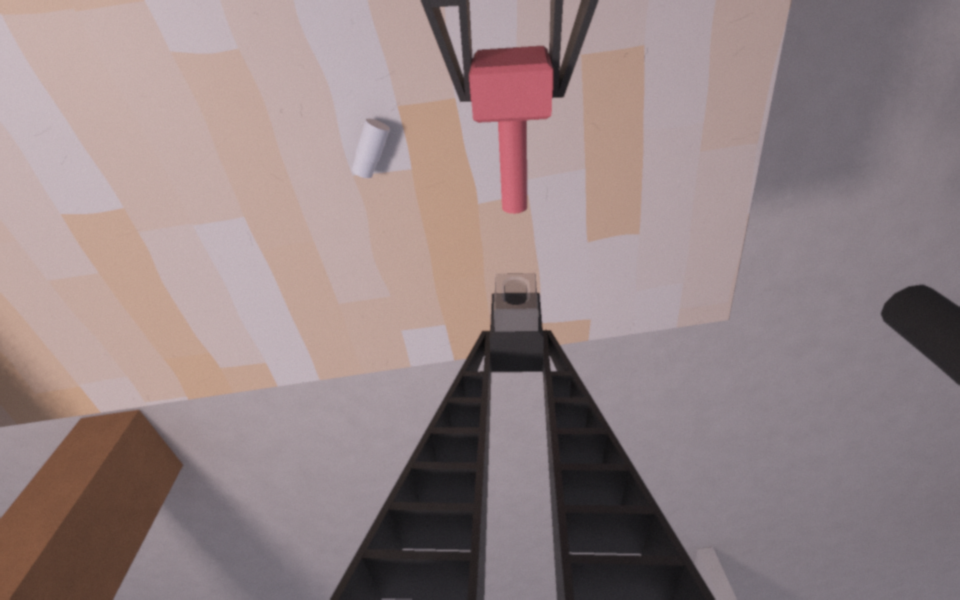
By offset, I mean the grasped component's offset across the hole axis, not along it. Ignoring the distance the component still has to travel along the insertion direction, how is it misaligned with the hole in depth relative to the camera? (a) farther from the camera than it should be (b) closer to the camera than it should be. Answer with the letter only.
a
